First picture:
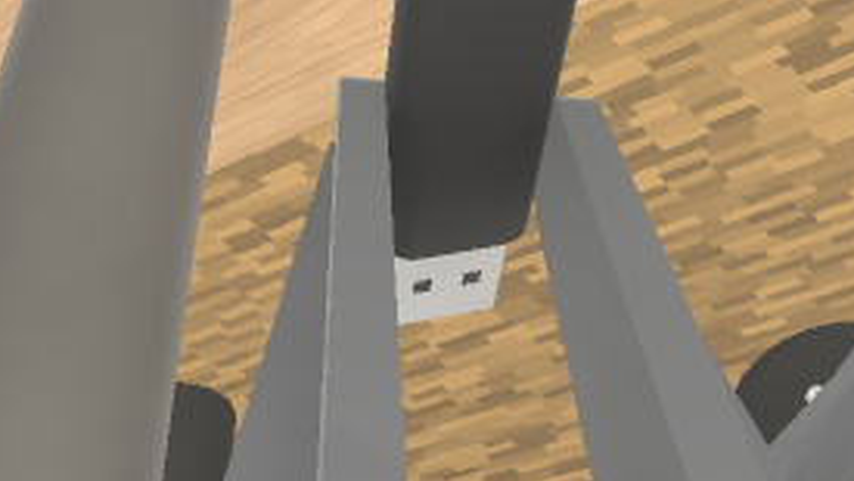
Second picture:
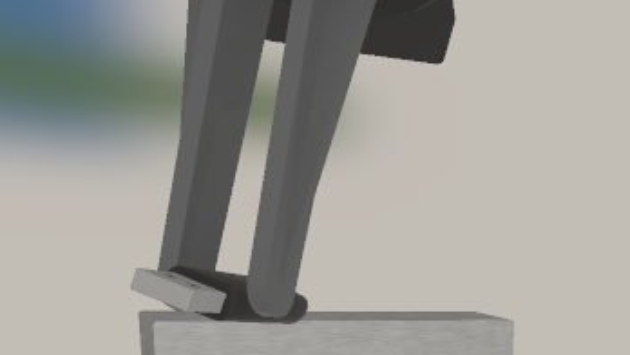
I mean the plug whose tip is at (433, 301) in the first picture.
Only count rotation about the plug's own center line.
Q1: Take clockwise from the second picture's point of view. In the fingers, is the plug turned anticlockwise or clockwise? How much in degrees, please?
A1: clockwise, 18°
